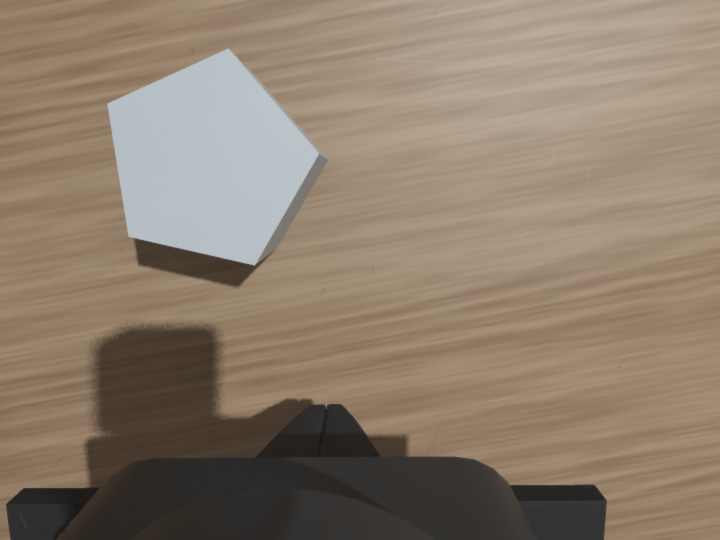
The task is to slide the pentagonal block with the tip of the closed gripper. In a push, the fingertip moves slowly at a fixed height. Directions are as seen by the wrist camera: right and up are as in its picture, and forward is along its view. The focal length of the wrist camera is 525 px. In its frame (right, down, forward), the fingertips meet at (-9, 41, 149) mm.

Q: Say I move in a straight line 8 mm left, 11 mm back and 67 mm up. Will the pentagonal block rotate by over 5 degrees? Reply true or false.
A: true

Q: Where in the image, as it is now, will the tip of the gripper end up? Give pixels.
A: (295, 171)

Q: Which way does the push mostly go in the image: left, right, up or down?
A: up

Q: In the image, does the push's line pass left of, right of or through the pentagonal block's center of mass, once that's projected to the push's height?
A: Right of it

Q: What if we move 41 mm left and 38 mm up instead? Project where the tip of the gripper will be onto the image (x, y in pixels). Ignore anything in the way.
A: (183, 281)

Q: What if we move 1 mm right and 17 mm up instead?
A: (331, 355)

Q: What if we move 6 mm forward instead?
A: (327, 408)
